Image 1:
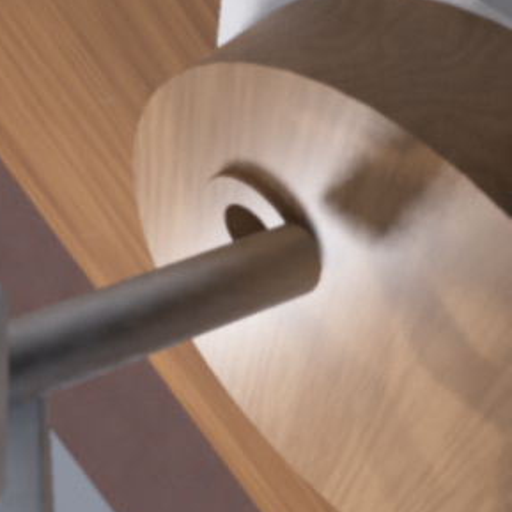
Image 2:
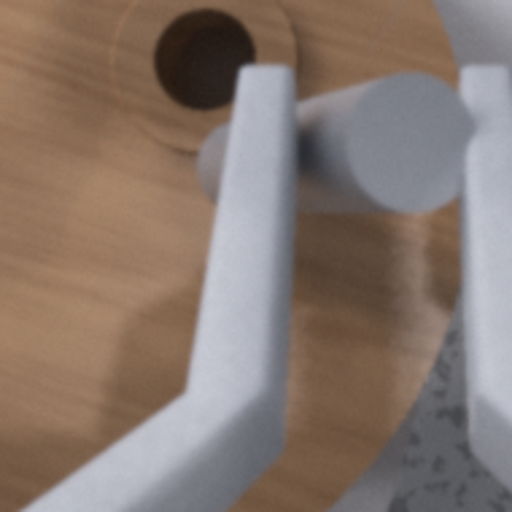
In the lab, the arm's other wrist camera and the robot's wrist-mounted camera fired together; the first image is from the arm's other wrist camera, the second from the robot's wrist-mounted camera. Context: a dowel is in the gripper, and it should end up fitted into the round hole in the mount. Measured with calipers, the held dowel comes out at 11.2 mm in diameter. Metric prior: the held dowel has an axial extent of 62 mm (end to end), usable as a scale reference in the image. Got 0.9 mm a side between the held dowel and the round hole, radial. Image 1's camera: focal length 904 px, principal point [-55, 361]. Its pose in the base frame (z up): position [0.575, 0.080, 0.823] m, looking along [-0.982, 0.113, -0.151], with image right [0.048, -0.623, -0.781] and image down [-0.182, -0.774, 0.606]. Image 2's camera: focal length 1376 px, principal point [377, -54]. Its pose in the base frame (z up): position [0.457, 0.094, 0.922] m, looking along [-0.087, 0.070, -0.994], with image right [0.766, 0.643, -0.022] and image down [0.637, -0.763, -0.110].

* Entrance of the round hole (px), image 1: [251, 237]
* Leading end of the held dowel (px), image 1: [293, 259]
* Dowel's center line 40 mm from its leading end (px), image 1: [65, 343]
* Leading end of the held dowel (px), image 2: [242, 166]
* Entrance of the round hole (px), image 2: [204, 59]
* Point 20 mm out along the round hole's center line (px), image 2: [182, 42]
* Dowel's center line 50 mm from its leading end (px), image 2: [368, 148]
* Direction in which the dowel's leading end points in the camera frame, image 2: [-0.31, 0.18, 0.93]
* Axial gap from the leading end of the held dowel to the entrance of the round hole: 3.1 mm
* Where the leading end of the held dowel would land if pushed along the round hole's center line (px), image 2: [244, 167]
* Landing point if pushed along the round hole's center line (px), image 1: [309, 248]
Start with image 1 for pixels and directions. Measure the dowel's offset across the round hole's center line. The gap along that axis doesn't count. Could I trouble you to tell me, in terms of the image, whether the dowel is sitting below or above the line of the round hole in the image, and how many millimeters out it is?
Below, 6.6 mm
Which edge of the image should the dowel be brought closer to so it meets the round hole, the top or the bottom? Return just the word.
top
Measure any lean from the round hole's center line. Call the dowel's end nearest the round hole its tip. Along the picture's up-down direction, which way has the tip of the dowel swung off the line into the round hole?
Downward
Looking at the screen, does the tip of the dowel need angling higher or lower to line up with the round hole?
Higher
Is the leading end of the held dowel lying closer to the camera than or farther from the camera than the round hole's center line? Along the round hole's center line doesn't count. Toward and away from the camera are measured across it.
Closer
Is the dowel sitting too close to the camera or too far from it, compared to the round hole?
Too close
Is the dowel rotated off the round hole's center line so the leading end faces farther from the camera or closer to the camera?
Farther
